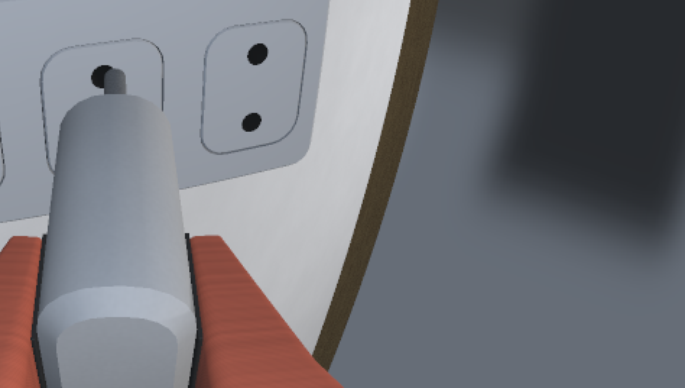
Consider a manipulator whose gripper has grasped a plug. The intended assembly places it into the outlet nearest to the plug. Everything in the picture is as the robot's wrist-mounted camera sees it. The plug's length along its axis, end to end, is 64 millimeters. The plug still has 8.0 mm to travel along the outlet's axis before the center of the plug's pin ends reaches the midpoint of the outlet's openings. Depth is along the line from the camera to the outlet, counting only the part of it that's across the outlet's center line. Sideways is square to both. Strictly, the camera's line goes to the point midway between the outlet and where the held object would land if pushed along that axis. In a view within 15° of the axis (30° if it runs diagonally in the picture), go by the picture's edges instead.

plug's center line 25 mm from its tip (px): [115, 192]
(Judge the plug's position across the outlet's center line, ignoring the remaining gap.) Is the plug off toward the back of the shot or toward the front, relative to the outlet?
Toward the front
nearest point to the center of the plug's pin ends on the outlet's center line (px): [114, 131]
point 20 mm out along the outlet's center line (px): [130, 161]
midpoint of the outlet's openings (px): [104, 114]
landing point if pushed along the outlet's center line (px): [105, 97]
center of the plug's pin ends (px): [115, 114]
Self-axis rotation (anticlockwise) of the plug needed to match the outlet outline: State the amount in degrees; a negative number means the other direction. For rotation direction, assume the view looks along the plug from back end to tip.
0.5
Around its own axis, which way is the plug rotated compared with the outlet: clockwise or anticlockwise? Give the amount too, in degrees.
0.5° clockwise
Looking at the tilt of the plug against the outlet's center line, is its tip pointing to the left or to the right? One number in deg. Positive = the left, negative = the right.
-16.2
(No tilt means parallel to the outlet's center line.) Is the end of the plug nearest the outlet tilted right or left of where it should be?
right
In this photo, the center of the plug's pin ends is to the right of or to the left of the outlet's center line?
right
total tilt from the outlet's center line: 16.4°
